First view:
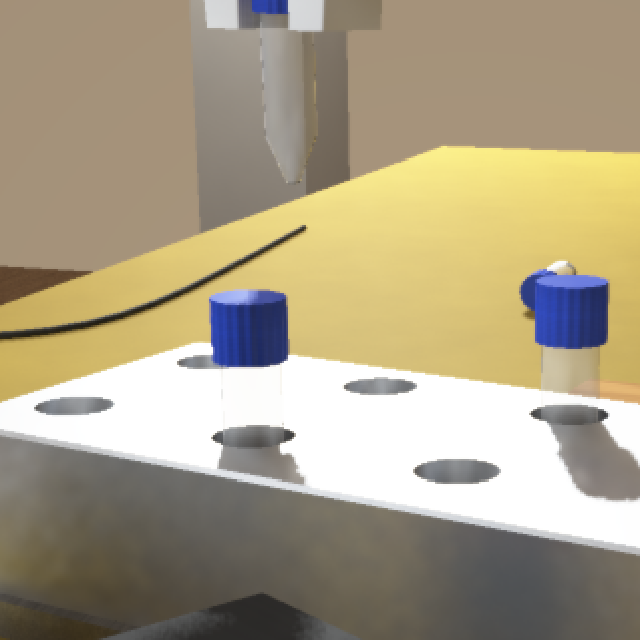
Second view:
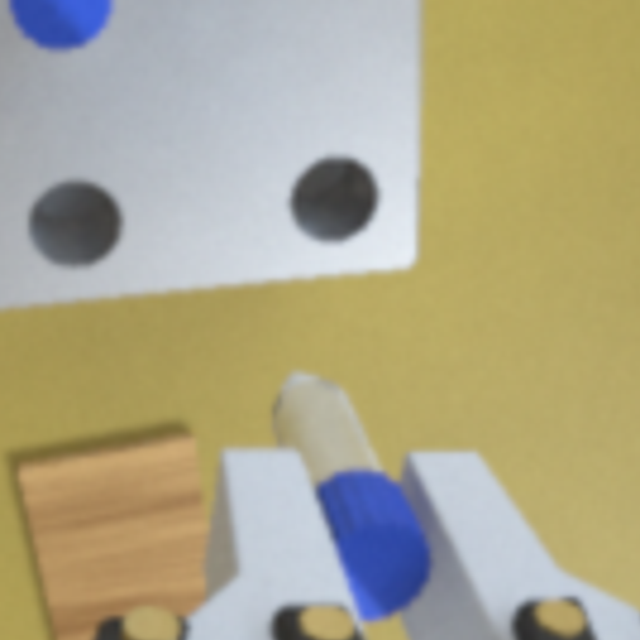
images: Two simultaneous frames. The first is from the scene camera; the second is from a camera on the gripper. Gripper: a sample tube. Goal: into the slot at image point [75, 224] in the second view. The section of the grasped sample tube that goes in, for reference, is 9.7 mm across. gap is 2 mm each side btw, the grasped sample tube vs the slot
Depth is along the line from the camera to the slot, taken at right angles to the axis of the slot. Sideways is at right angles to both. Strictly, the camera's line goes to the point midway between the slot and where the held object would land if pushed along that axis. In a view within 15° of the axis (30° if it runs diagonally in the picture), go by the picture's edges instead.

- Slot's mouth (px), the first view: [380, 386]
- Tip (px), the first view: [292, 182]
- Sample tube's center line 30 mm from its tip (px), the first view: [286, 15]
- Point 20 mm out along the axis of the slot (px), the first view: [378, 277]
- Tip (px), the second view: [296, 381]
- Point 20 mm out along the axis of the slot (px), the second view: [86, 284]
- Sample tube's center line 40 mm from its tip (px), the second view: [372, 567]
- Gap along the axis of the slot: 34 mm
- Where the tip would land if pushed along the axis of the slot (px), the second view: [246, 266]
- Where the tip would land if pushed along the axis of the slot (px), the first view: [297, 360]

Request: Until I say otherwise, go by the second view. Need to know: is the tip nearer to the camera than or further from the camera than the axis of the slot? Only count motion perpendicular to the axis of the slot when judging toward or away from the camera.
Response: Further

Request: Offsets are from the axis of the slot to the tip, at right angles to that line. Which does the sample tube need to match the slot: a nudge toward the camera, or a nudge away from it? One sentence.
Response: It needs a nudge toward the camera.

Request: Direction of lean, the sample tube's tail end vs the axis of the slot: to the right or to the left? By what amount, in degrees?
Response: 0°

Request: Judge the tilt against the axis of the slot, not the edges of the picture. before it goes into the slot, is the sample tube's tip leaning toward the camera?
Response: no

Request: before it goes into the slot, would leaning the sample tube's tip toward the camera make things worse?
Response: no

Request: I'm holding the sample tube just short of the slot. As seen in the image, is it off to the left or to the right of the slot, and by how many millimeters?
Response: To the right, 22 mm

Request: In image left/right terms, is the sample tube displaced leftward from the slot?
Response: No
